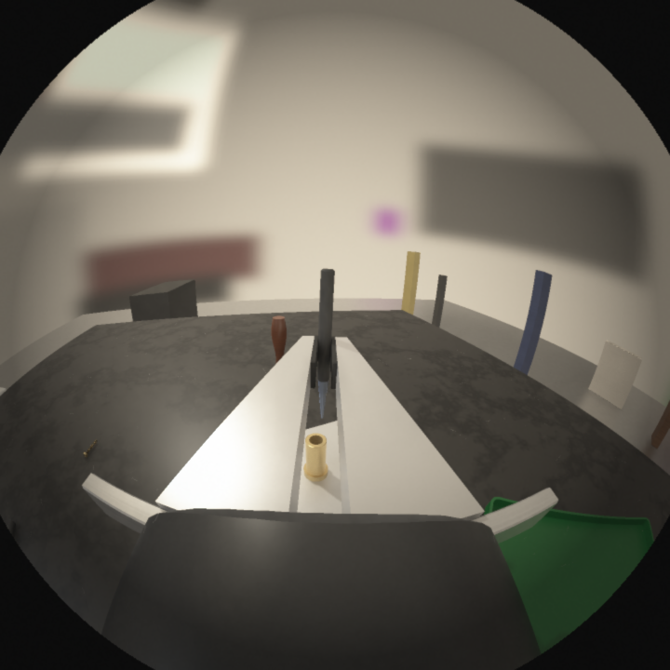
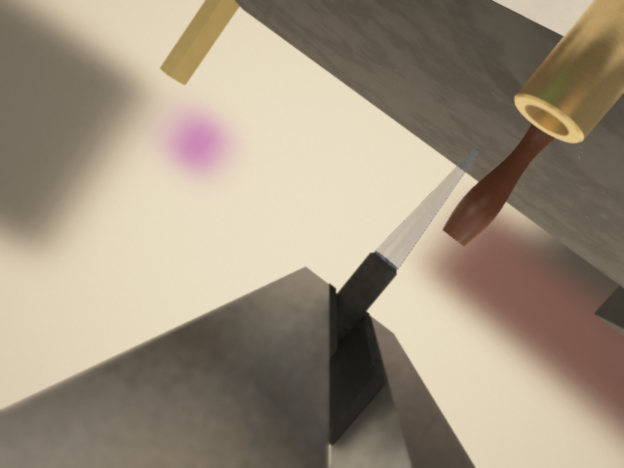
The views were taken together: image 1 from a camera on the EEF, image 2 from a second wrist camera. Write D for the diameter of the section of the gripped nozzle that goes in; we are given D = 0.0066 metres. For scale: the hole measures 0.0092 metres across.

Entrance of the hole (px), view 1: [316, 439]
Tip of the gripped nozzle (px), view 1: [322, 417]
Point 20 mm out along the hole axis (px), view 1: [316, 417]
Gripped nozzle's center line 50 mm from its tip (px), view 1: [324, 350]
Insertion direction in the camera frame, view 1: [-0.05, 0.94, 0.34]
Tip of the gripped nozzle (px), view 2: [477, 149]
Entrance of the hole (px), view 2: [546, 120]
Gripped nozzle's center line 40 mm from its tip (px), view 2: [359, 292]
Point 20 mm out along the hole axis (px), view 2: [474, 206]
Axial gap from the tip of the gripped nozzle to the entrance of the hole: 9 mm
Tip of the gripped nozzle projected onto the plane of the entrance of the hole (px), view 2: [506, 113]
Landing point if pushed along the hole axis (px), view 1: [321, 427]

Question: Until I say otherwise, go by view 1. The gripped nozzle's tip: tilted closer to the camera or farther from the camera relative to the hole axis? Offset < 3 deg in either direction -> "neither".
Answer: neither

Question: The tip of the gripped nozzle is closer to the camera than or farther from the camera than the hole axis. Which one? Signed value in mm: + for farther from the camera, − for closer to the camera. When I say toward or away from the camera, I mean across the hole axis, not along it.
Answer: 13
